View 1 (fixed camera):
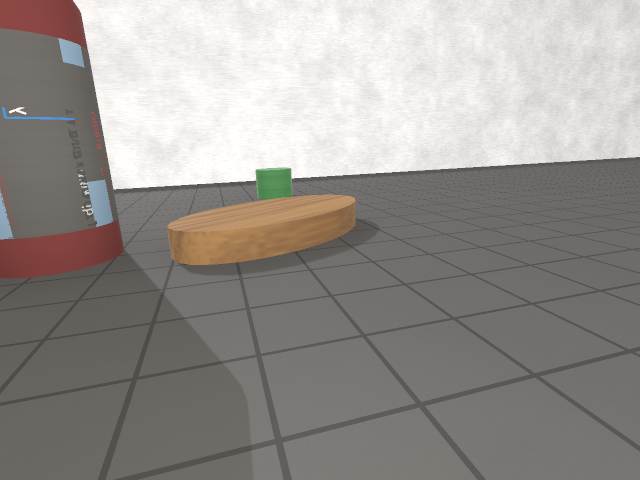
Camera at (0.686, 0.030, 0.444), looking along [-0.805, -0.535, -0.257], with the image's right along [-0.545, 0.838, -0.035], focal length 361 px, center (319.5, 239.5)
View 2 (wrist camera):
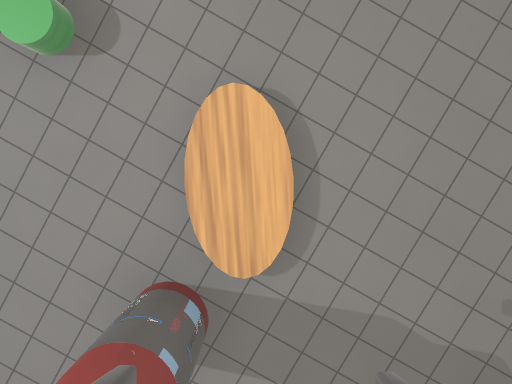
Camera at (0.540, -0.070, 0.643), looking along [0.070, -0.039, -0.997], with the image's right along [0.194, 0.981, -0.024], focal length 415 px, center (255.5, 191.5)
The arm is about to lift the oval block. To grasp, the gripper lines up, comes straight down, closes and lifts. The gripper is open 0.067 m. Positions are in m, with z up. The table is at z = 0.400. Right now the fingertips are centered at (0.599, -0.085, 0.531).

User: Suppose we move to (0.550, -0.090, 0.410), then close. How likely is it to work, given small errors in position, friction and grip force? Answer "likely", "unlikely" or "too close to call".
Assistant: too close to call

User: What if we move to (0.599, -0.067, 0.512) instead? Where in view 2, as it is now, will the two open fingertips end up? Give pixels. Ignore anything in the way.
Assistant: (207, 336) and (414, 341)

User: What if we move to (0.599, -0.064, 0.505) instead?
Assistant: (219, 326) and (417, 331)

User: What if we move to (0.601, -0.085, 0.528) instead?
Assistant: (141, 376) and (373, 383)

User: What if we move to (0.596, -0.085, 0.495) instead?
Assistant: (165, 316) and (347, 320)

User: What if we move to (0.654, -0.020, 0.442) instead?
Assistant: (341, 365) and (477, 368)
